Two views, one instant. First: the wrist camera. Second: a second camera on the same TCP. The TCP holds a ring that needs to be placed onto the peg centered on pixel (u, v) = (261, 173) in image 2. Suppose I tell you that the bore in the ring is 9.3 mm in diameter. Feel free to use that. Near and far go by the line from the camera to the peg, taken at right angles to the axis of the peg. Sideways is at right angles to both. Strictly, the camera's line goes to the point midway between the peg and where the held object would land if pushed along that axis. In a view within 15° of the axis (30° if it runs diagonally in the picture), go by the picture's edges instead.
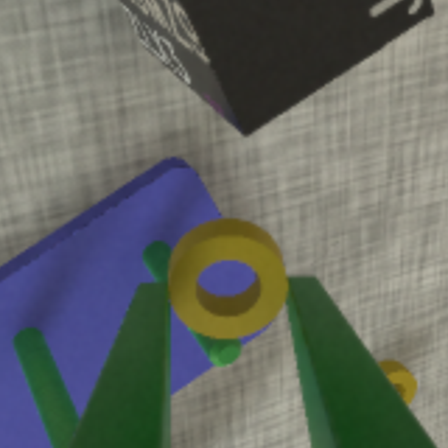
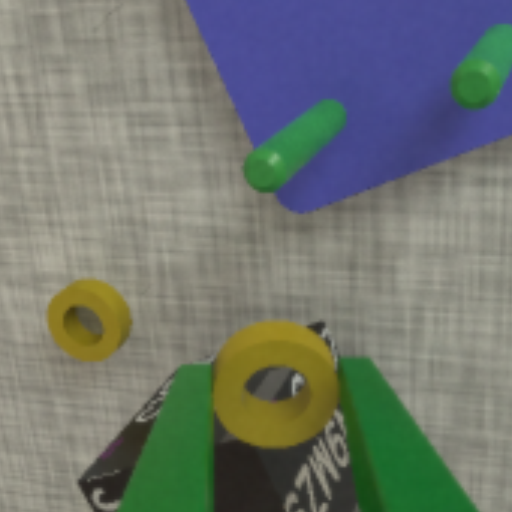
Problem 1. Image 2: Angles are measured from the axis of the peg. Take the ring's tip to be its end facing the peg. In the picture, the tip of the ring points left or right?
left

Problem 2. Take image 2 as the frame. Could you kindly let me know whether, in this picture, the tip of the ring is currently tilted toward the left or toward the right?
The tip is tilted toward the left.

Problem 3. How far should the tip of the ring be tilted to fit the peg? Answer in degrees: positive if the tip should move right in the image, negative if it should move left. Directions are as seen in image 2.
+21°

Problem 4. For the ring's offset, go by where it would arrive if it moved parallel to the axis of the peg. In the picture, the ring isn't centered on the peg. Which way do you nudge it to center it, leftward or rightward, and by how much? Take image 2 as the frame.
Leftward, 5 mm

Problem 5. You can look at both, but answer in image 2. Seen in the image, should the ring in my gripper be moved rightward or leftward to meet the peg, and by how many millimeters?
Leftward, 5 mm

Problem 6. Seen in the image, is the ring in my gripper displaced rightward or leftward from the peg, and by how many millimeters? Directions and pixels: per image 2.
Rightward, 5 mm

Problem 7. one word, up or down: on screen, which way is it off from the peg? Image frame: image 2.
down

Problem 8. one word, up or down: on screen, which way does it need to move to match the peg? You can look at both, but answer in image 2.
up
